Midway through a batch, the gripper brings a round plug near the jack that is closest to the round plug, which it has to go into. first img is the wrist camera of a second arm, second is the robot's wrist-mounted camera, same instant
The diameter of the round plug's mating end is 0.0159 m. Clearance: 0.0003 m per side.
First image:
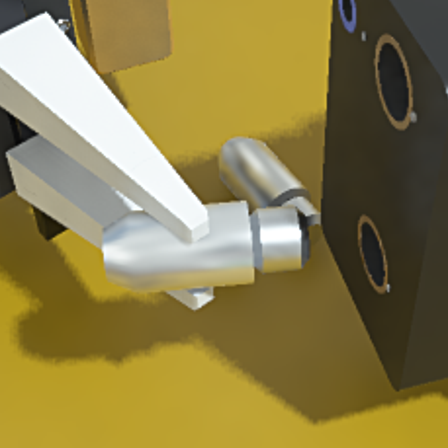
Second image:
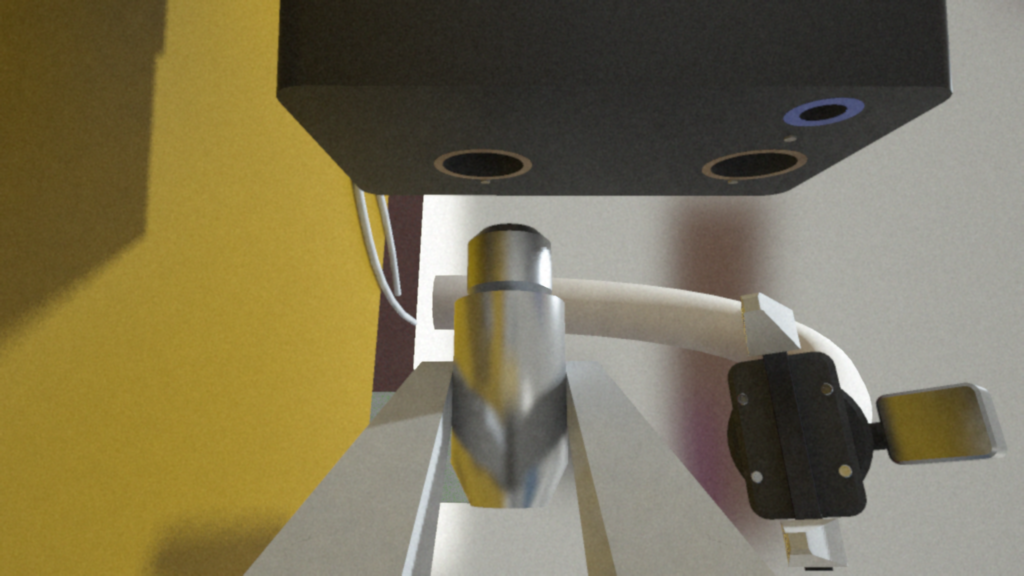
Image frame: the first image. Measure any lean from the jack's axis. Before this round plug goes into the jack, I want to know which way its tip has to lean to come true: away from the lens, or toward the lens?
Away from the lens
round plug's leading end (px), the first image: (306, 236)
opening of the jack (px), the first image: (372, 254)
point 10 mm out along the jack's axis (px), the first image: (333, 263)
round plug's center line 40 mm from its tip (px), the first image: (143, 251)
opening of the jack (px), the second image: (483, 165)
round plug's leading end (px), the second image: (509, 234)
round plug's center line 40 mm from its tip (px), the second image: (509, 450)
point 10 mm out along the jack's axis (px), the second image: (482, 213)
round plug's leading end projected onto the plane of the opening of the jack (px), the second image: (509, 156)
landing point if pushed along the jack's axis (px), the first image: (365, 223)
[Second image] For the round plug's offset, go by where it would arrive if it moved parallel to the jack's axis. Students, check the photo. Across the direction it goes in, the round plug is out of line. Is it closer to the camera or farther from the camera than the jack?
Closer
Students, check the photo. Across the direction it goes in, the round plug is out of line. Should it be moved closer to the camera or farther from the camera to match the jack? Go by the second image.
Farther
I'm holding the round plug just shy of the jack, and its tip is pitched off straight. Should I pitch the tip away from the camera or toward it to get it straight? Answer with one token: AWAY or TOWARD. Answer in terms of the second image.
TOWARD
